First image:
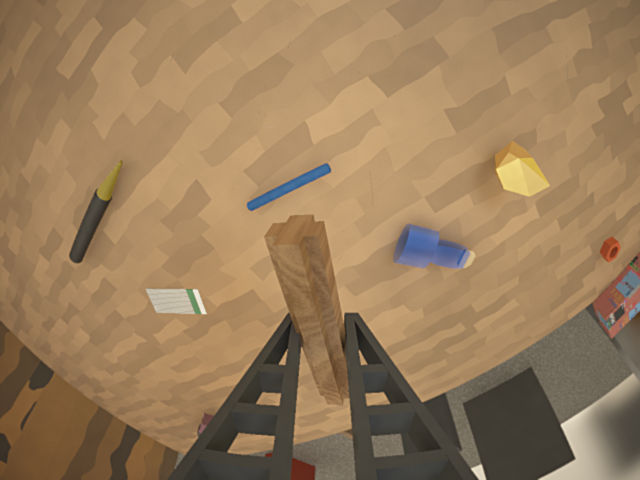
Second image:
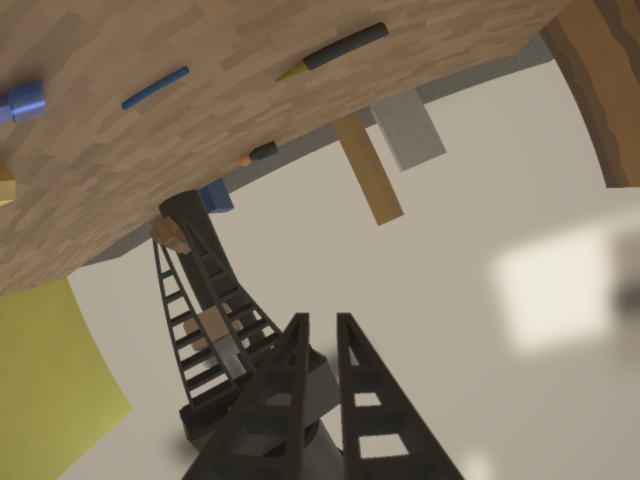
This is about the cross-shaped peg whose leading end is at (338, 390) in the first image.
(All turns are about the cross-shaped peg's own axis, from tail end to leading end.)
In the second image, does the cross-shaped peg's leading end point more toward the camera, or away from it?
Toward

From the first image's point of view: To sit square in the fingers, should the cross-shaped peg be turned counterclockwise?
Yes

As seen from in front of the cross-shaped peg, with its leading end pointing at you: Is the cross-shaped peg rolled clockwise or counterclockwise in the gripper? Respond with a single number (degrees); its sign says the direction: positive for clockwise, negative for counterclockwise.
-12.7

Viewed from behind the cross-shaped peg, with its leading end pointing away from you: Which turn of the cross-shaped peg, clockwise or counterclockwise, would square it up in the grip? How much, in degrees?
12.7 degrees counterclockwise

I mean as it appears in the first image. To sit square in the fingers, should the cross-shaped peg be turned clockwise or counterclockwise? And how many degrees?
12.7 degrees counterclockwise

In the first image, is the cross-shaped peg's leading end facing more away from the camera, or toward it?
Away
